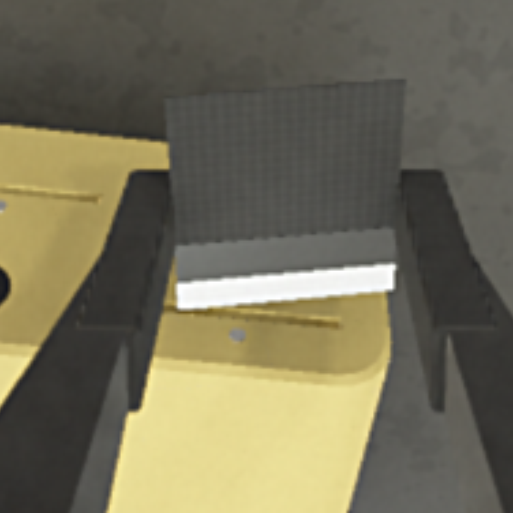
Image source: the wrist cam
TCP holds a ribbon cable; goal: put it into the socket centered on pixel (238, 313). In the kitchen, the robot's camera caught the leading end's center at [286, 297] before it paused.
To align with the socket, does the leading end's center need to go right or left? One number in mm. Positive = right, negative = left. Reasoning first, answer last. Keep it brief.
Leading end at [286, 297], socket at [238, 313]
Gap along the axis ≈ 10.9 mm
Pushed straight in, it lands at [273, 360]
Its miss has a component of 43.4 px right
Scale that way ≈ 8.06 px/mm
Offset = 43.4 / 8.06 = 5.4 mm
Answer: -5.4
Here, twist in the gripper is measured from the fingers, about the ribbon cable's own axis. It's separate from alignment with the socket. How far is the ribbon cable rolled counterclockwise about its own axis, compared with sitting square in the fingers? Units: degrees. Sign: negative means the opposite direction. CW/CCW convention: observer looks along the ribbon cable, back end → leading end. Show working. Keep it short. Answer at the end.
Across its leading end, its midline runs from [184, 306] to [386, 288]
Square in the fingers, that would run from [184, 297] to [388, 297]
So it's rolled about 7° counterclockwise
Answer: 7
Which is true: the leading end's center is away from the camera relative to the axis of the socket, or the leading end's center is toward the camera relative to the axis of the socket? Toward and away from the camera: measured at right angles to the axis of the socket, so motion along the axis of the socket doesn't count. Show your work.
Leading end at [286, 297], socket at [238, 313]
Gap along the axis ≈ 10.9 mm
Pushed straight in, it lands at [273, 360]
Its miss has a component of 39.0 px toward the camera
Scale that way ≈ 6.36 px/mm
Offset = 39.0 / 6.36 = 6.1 mm
Answer: toward
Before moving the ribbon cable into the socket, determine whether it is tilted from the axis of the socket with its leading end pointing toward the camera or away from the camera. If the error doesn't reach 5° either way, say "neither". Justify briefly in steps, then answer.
If it were straight, the ribbon cable would be seen about 43° from end-on
It's seen about 42° from end-on
Its back end leans 43 - 42 = 1° toward the camera, so its leading end points away from the camera
Answer: neither
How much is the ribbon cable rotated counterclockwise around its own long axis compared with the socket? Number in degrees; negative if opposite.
7
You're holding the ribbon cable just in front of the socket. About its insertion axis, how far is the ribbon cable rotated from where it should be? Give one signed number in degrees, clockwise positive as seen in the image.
-7°
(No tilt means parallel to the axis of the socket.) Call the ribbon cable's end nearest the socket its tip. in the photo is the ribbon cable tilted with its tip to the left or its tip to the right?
right
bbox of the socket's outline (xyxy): [135, 299, 339, 327]
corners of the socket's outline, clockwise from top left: [136, 299], [339, 319], [339, 327], [135, 307]
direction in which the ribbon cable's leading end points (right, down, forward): [0.00, 0.85, 0.52]
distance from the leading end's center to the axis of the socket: 8.2 mm
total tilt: 8°
